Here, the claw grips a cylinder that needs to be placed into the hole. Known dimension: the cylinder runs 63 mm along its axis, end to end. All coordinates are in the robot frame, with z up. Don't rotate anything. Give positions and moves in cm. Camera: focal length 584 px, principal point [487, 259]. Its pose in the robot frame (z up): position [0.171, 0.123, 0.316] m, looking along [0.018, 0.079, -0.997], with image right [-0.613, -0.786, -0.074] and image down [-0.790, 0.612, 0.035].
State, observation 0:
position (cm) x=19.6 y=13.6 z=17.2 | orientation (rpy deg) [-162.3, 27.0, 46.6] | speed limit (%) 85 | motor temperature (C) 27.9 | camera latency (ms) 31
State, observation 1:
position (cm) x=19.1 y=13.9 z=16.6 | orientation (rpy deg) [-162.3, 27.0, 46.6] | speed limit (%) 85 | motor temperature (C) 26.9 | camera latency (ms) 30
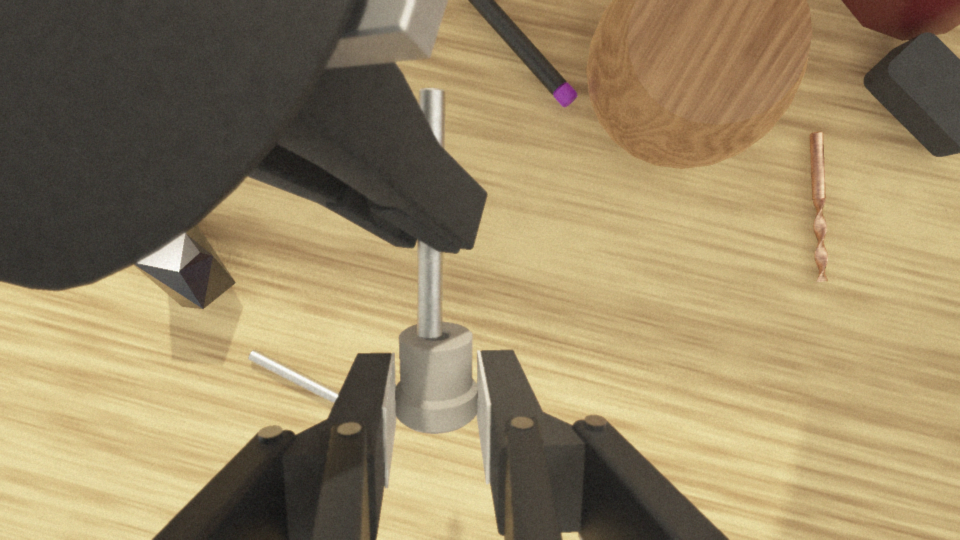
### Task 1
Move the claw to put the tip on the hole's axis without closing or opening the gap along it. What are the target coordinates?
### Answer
x=19.1 y=13.8 z=16.3

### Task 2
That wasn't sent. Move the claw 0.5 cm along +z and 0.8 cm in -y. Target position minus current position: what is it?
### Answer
x=0.0 y=-0.8 z=0.5

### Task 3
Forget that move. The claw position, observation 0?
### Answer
x=19.6 y=13.6 z=17.2
